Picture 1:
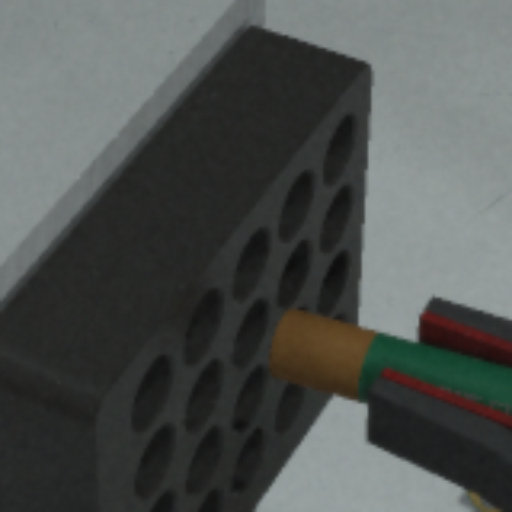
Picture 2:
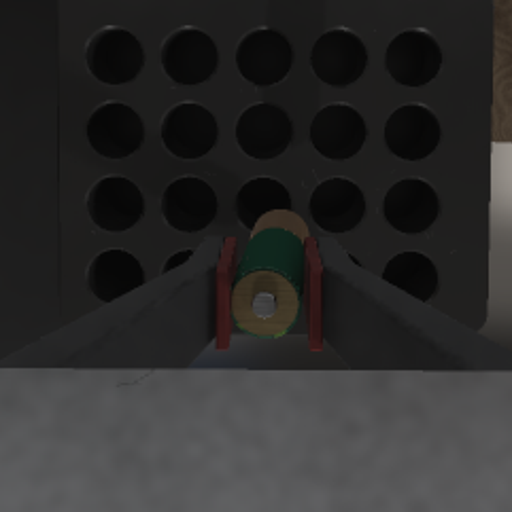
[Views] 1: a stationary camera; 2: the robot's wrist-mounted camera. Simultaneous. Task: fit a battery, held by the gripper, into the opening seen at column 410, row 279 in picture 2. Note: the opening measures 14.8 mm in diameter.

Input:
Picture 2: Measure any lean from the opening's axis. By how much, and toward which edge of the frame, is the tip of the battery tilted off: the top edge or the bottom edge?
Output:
3.4° toward the top edge
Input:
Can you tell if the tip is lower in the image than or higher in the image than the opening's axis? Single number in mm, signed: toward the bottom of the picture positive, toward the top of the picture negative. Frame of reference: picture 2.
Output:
-13.4
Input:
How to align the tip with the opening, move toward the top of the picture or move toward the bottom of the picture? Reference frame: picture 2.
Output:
Down
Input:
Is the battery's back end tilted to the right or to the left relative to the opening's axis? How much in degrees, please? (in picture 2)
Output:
3.9 degrees left
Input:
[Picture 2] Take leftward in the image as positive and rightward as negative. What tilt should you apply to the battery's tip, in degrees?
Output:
3.9°
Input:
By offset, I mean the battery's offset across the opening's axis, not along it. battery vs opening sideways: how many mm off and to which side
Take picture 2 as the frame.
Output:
34.3 mm, left
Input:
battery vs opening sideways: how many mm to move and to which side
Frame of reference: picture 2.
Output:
34.3 mm, right
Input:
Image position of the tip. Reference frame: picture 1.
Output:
(282, 342)
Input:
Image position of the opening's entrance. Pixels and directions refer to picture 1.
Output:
(153, 393)
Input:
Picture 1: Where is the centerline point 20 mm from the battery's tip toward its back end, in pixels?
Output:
(376, 369)
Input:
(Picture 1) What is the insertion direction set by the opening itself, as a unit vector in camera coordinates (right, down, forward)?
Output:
[-0.86, -0.33, 0.39]
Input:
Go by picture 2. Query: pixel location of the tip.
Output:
(280, 236)
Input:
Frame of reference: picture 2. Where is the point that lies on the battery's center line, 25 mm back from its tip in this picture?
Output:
(273, 265)
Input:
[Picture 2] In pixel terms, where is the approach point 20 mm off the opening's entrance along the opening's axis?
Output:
(424, 300)
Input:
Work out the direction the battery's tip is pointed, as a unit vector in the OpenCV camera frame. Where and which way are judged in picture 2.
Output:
[0.07, -0.12, 0.99]
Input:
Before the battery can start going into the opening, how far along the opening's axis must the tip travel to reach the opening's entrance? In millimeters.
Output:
9.3 mm
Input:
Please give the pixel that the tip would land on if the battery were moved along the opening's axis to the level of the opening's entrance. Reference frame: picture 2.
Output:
(280, 229)
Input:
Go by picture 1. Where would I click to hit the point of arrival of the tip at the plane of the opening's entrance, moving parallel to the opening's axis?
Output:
(240, 326)
